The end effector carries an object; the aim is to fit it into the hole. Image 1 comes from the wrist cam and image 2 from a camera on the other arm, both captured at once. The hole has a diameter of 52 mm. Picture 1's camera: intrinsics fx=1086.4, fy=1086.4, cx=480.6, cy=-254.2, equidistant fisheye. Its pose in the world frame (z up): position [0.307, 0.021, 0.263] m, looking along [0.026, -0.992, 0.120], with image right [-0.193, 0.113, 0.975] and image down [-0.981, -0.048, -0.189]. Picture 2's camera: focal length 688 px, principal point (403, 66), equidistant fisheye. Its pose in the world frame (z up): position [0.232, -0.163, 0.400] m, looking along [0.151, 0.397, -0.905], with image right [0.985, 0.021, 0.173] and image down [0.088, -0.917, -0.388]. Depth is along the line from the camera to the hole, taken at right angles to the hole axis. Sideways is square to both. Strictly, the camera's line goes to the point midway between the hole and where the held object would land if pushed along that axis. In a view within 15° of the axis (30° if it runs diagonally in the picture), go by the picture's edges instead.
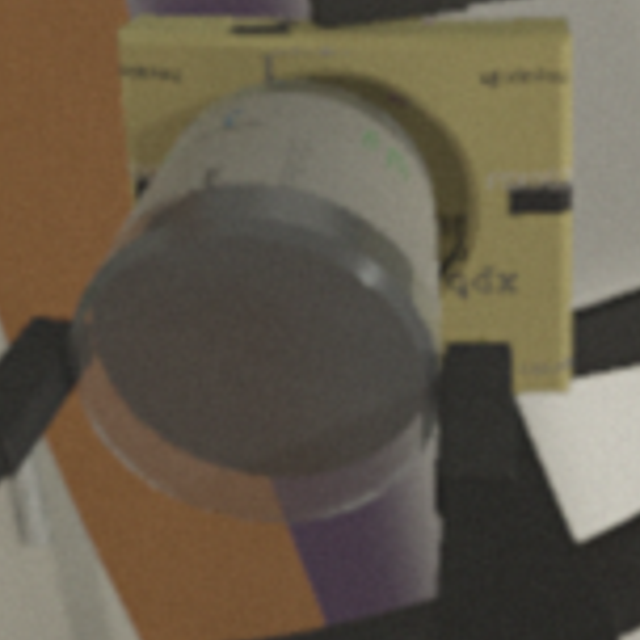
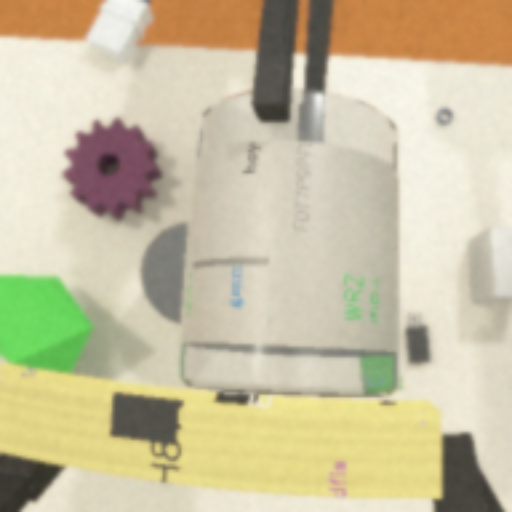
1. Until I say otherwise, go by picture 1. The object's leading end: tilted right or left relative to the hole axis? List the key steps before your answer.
Leading end at (298, 203)
50 mm back along its center line: (265, 330)
If it were straight, that would be at (242, 328)
The difference has a component of 22.2 px right
At about 6.9 px/mm, that's 22.2 / 6.9 = 3.2 mm
Its rear end leans asin(3.2 / 50) = 4° that way, so its leading end points left
Final answer: left

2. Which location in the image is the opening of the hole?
(333, 206)

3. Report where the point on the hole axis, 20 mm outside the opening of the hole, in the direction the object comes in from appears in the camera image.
(317, 249)

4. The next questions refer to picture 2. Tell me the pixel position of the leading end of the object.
(288, 393)

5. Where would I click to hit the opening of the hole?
(276, 404)

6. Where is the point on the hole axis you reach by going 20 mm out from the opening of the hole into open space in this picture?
(279, 318)

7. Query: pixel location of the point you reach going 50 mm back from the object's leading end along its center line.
(295, 188)

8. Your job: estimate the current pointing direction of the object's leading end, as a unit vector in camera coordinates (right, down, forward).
[0.00, 0.90, -0.45]

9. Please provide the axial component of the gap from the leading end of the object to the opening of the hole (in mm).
3.0 mm

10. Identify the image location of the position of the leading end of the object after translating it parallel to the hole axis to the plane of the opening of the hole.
(288, 406)

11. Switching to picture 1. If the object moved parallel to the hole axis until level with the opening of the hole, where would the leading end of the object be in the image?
(301, 197)
